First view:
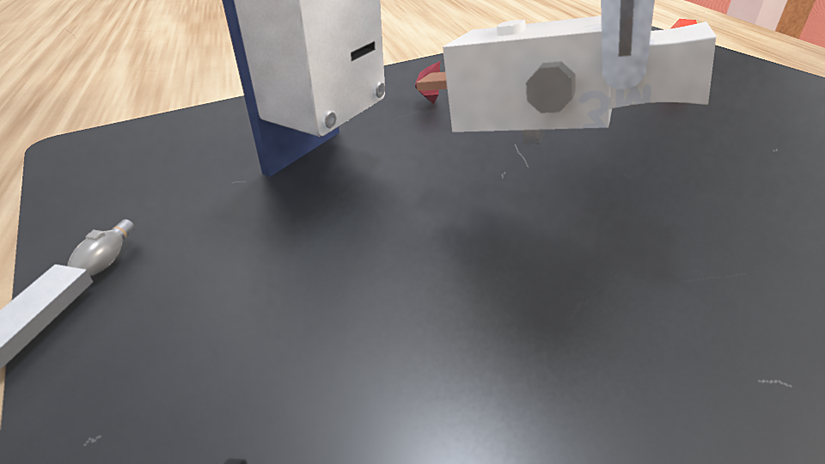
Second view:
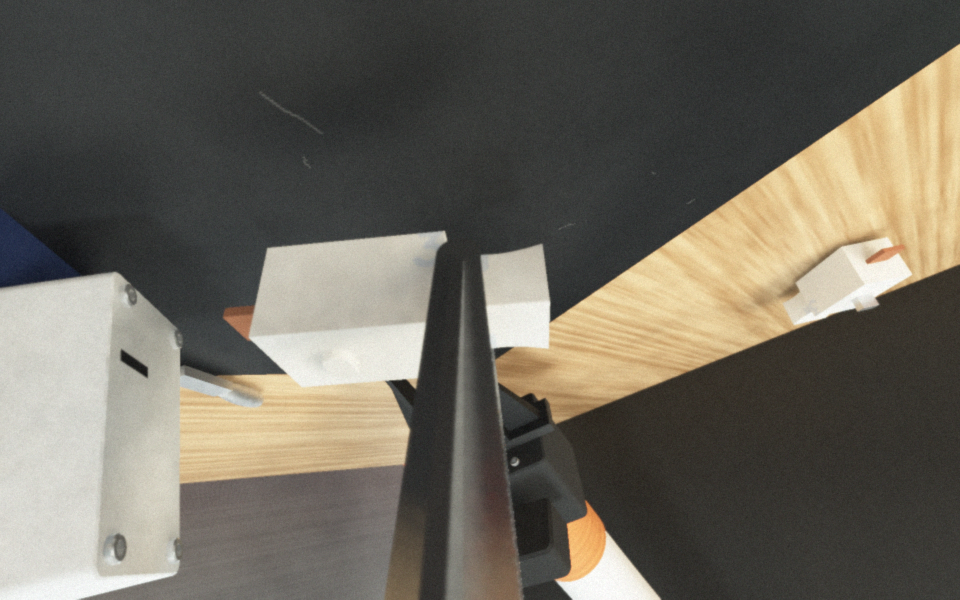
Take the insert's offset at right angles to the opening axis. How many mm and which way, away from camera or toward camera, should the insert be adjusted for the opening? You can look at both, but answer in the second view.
2.8 mm toward the camera.
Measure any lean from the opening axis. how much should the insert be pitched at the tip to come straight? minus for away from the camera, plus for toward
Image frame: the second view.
+15°
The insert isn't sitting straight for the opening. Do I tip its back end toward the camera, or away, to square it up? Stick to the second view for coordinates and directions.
Away
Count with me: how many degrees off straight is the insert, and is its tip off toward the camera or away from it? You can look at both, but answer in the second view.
15 degrees, away from the camera.
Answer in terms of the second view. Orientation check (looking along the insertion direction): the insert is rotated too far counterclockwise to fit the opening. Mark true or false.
False
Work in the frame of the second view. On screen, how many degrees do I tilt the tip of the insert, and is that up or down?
5°, down
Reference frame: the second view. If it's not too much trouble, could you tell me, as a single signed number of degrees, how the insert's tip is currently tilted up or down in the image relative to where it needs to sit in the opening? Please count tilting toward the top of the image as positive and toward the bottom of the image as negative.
+5°
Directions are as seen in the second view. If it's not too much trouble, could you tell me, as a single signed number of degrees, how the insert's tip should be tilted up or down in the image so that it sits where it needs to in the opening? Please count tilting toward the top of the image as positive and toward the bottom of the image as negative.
-5°
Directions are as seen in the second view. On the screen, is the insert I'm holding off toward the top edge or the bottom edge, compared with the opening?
top
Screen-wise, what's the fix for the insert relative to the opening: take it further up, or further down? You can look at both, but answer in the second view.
Take it further down on the screen.
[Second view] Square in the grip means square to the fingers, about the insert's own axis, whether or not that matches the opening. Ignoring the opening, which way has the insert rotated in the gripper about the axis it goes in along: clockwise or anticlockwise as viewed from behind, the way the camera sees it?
anticlockwise
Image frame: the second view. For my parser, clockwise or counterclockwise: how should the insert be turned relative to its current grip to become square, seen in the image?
clockwise
